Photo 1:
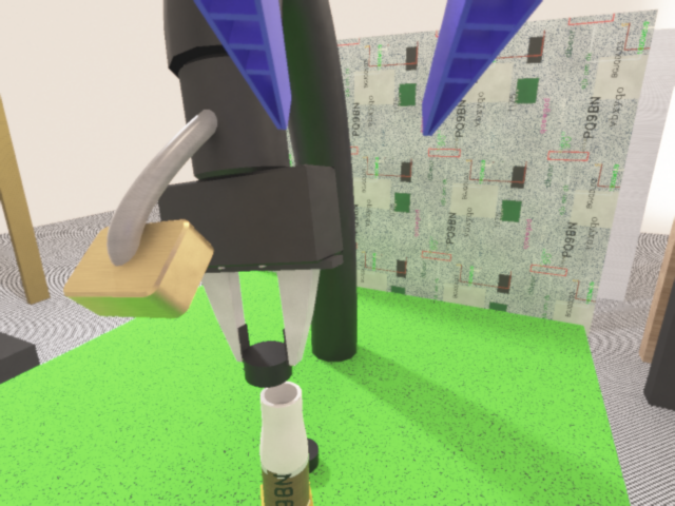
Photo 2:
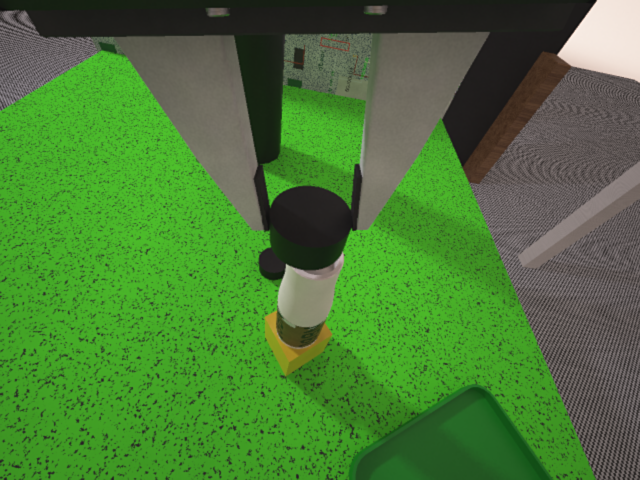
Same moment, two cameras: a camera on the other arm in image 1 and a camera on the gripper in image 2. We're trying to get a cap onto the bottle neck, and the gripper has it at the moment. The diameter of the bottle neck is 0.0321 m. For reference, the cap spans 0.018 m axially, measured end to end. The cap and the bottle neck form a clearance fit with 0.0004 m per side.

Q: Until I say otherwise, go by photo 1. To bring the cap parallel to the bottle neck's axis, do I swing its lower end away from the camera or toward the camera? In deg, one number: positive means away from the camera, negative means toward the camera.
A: 0
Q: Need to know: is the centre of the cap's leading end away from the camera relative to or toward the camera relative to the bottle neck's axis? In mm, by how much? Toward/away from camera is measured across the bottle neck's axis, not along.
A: 0 mm
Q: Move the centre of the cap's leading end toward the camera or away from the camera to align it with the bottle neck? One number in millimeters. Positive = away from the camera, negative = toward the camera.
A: 0
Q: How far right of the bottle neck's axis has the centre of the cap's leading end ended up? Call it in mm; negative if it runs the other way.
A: -8
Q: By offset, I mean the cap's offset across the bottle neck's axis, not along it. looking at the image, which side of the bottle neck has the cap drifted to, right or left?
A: left
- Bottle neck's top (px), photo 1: [281, 393]
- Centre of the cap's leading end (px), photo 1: [268, 373]
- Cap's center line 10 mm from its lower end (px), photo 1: [267, 362]
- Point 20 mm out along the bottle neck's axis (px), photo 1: [279, 371]
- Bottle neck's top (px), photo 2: [316, 254]
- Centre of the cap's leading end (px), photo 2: [307, 238]
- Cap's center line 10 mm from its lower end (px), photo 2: [309, 225]
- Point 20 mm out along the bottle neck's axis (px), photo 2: [321, 231]
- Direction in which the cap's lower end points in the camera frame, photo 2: [-0.14, 0.61, 0.78]
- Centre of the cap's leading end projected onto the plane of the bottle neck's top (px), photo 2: [303, 260]
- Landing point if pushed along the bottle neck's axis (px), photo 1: [270, 394]
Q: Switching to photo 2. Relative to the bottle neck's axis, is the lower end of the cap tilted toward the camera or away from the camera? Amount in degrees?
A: 0 degrees
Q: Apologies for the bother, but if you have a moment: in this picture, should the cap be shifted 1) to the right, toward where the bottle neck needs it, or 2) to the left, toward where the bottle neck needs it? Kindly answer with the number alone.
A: 1
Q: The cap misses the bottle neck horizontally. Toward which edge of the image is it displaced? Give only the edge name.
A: left
